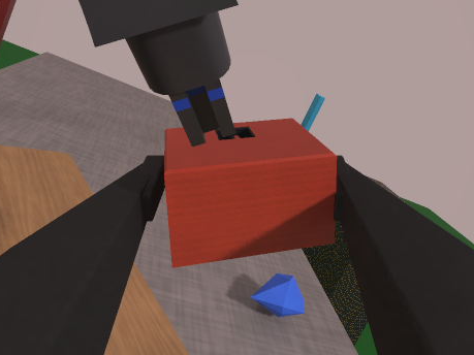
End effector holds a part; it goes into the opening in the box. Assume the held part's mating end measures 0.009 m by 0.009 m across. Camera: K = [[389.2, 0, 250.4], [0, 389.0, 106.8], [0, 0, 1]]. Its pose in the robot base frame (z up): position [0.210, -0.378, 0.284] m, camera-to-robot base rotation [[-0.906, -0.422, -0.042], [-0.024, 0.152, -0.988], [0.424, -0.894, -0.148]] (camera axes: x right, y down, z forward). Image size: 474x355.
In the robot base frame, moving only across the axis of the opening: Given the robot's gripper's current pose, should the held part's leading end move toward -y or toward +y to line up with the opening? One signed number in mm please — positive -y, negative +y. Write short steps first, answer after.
Move to the right ≈ 5.9 mm, along [-0.89, -0.10, 0.45]
Move further from the camera ≈ 39.1 mm, along [0.13, -0.99, 0.04]
y: 5.9 × -0.1 + 39.1 × -0.99 = -39.3 mm
=> 39.3
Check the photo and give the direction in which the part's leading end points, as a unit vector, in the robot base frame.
[-0.46, -0.61, -0.64]
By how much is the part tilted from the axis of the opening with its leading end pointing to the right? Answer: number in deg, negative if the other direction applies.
11
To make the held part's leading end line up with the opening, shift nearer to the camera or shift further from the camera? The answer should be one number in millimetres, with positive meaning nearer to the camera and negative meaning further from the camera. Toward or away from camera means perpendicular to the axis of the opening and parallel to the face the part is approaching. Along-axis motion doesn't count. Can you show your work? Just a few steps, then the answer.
Leading end at (210, 124), opening at (234, 133)
Gap along the axis ≈ 14.6 mm
Pushed straight in, it lands at (213, 190)
Its miss has a component of 53.9 px nearer to the camera
Scale that way ≈ 1.38 px/mm
Offset = 53.9 / 1.38 = 39.1 mm
=> -39.1
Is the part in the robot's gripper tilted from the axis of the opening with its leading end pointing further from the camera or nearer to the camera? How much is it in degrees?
32 degrees further
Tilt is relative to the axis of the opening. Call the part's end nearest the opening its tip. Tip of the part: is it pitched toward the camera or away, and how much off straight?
Away, 32°
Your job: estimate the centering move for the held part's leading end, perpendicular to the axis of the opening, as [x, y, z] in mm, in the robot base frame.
[0.0, -39.3, 4.2]
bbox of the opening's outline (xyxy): [216, 127, 253, 139]
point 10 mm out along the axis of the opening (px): (233, 101)
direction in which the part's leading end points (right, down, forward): [0.16, 0.67, 0.72]
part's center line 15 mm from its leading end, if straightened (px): (206, 51)
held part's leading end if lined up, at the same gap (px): (232, 87)
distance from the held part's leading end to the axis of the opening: 39.5 mm
